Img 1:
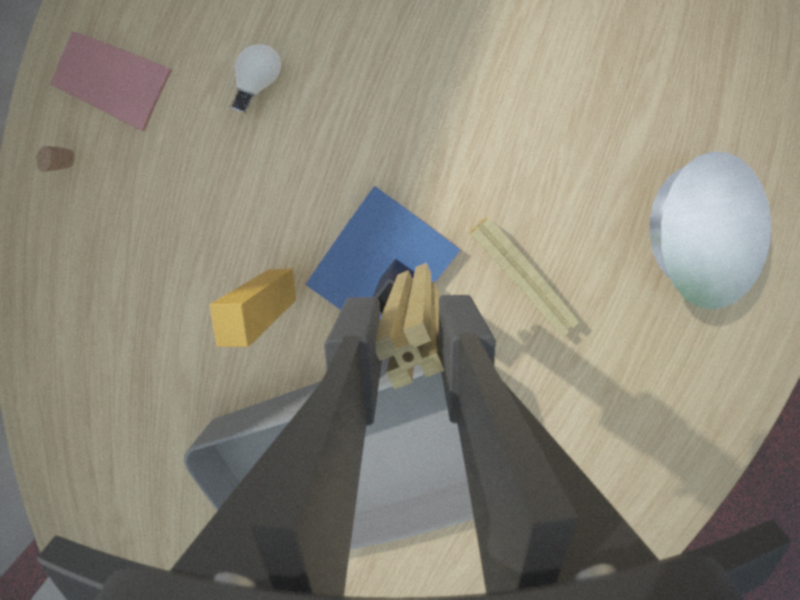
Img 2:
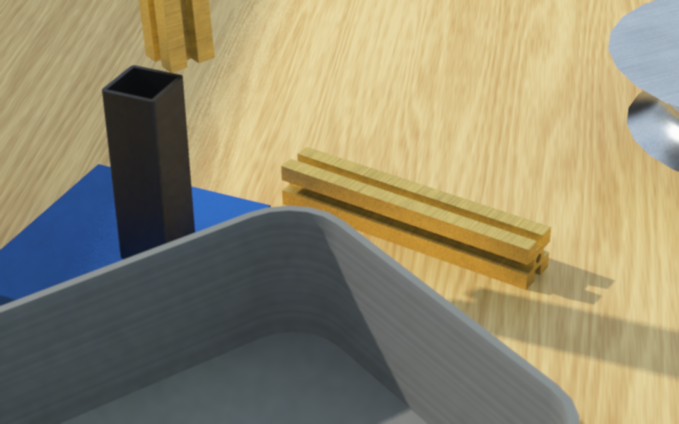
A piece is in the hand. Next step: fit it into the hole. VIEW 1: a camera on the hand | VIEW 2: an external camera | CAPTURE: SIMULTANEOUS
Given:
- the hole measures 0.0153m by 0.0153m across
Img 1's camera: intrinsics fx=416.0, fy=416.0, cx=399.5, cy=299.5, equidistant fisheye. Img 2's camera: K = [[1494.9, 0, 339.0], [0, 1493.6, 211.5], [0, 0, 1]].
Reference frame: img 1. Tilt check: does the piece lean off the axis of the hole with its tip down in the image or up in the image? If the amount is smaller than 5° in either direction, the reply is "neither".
neither

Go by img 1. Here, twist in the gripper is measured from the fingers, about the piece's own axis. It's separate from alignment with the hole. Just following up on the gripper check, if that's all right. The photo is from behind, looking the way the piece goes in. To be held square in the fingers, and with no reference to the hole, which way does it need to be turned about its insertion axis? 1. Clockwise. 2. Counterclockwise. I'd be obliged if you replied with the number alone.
1

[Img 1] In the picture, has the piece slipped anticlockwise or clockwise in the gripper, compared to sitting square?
anticlockwise

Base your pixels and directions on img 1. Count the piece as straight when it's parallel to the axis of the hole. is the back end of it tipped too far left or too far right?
left

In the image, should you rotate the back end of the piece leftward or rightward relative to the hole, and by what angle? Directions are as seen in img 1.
Rightward, 2°

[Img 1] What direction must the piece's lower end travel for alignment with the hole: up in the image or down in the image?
Down

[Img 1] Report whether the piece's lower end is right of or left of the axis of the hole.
Right

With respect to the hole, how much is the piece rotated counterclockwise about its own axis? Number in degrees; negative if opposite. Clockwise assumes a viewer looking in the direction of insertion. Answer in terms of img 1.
-29

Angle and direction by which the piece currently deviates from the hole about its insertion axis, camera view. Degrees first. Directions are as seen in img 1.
29° clockwise
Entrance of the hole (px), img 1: (392, 303)
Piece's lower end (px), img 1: (418, 282)
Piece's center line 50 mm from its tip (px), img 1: (414, 312)
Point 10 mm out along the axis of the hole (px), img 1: (391, 308)
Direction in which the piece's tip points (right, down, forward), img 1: [0.07, -0.26, 0.96]
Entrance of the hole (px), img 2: (142, 82)
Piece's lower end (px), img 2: (180, 56)
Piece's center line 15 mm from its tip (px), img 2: (174, 11)
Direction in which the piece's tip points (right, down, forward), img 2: [0.05, 0.84, 0.54]
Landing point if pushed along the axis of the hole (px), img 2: (180, 62)
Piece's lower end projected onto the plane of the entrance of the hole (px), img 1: (418, 282)
